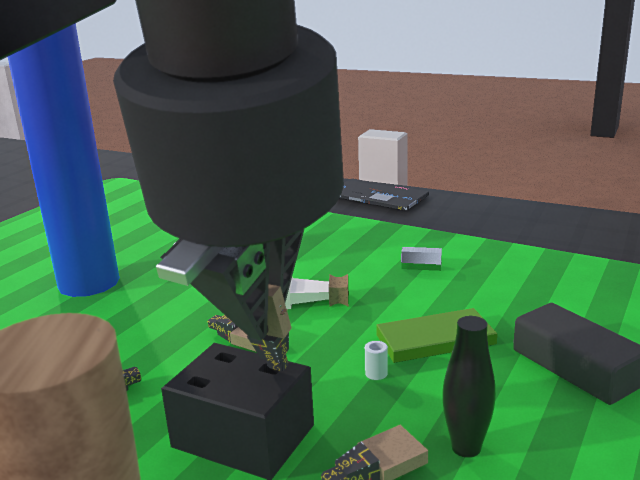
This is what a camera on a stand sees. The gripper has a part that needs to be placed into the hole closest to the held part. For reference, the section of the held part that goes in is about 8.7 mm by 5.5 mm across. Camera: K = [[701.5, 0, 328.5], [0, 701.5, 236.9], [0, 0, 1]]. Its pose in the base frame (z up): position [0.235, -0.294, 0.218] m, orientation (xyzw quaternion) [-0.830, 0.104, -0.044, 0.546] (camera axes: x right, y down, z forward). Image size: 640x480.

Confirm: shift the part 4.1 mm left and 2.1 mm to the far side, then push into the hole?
No. Swing the part's top 9 degrees right and 8 degrees to the far side, pivoting on its tip. Then make that move, and slide it straight in.
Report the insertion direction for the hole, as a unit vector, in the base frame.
[0.00, 0.00, -1.00]
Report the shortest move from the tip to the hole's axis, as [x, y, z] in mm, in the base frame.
[-3.8, 2.6, 0.0]
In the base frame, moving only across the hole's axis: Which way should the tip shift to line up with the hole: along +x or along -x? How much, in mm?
3.8 mm -x
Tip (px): x=278, y=366
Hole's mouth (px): x=270, y=369
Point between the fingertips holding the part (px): x=266, y=324
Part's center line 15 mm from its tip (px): x=271, y=341
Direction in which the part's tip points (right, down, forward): [0.18, 0.82, 0.54]
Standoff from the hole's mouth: 2.5 mm
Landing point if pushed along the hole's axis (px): x=279, y=370
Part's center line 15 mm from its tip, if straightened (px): x=276, y=338
